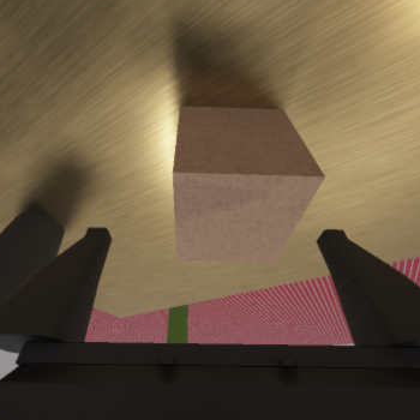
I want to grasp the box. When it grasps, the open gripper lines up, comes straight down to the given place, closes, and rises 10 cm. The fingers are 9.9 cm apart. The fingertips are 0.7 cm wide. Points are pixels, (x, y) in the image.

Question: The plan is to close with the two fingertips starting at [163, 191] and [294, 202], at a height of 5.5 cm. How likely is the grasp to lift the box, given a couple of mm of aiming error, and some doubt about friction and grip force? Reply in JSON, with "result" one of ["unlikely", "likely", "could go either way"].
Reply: {"result": "likely"}
